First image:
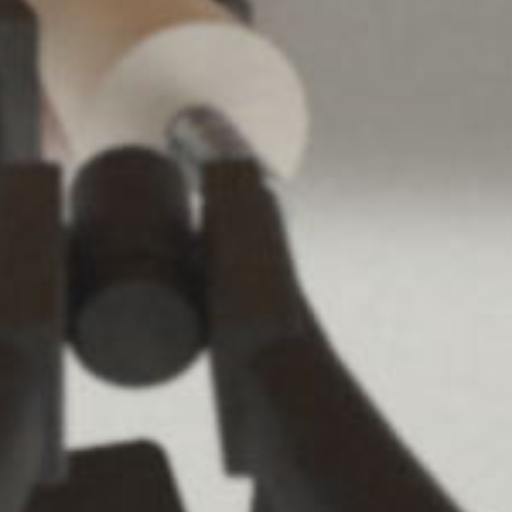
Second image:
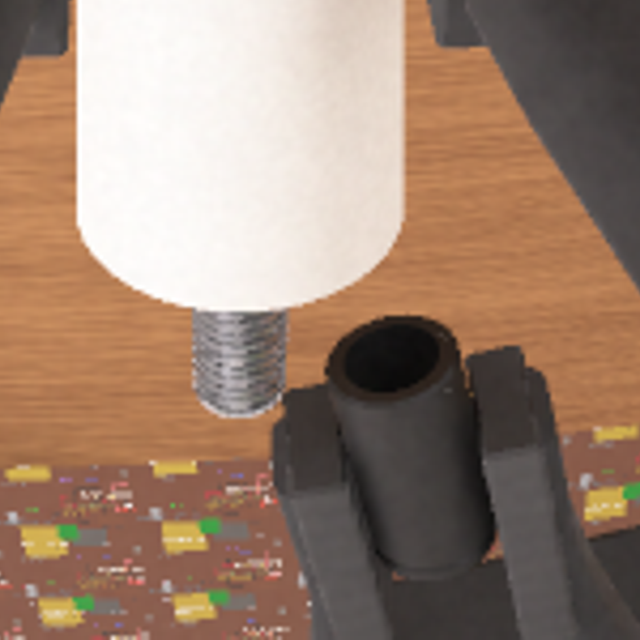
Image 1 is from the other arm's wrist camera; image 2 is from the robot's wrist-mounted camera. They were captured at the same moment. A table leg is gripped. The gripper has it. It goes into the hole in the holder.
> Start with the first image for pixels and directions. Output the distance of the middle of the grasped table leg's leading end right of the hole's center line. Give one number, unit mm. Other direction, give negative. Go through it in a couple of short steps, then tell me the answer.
Tip at (259, 213), hole at (129, 199)
Gap along the axis ≈ 3.0 mm
Pushed straight in, it lands at (262, 227)
Its miss has a component of 128.0 px right
Scale that way ≈ 10.52 px/mm
Offset = 128.0 / 10.52 = 12.2 mm
=> 12.2
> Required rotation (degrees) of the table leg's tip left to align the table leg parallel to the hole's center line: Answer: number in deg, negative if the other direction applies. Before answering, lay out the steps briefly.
Tip at (259, 213)
50 mm back along its center line: (130, 54)
If it were straight, that would be at (217, 38)
The difference has a component of 88.0 px left
At about 7.92 px/mm, that's 88.0 / 7.92 = 11.1 mm
Its rear end leans asin(11.1 / 50) = 13° that way, so its tip points right
=> 13
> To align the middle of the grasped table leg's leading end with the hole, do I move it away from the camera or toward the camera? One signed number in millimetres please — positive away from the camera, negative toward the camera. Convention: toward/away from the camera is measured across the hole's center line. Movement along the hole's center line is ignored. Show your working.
The first image: tip at (259, 213), hole at (129, 199)
The second image: tip at (239, 387), hole at (391, 358)
Let g be the gap along the axis, d the offset away from the first image's camera, and s the offset to the right in the first image
s ≈ 12.2 mm
In the first image it looks -2.3 mm out along the axis: 0.43 g - 0.9 d + 0.08 s = -2.3
In the second image it looks 0.6 mm out along the axis: 0.73 g - 0.67 d + 0.16 s = 0.6
Solving: g = 2.7 mm, d = 4.9 mm
=> -4.9
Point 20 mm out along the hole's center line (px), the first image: (123, 117)
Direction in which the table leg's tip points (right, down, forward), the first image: [0.21, 0.35, -0.91]
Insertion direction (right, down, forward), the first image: [-0.01, 0.39, -0.92]
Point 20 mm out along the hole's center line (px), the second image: (347, 186)
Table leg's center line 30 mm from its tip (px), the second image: (240, 113)
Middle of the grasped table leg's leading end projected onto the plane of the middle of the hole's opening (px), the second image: (247, 411)
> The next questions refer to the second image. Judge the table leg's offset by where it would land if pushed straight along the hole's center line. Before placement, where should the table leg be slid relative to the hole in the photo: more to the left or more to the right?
It should be slid more to the right.
